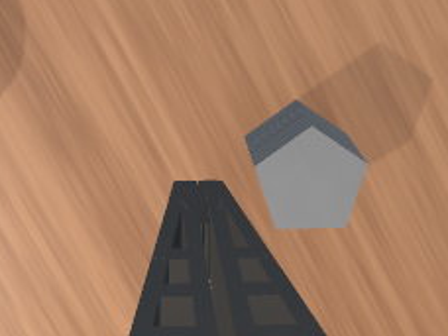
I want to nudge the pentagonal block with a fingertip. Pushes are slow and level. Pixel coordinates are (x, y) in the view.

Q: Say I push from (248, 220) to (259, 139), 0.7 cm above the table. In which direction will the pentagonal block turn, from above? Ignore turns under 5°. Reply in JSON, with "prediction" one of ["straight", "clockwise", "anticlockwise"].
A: {"prediction": "clockwise"}
